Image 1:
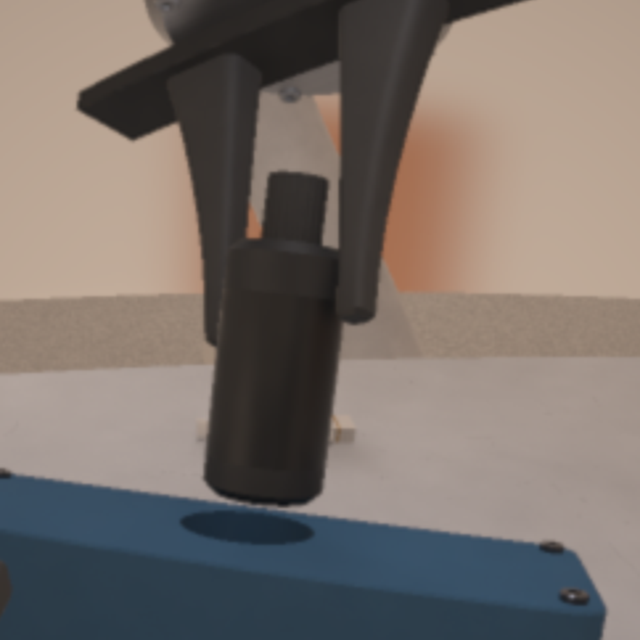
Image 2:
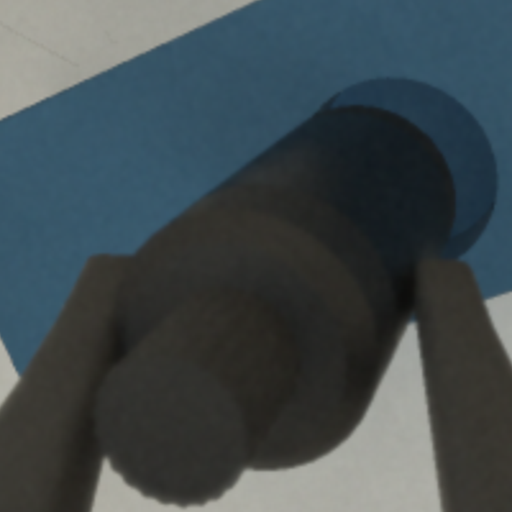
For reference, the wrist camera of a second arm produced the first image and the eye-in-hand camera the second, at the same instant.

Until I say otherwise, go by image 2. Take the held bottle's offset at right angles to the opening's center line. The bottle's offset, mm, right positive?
-2 mm
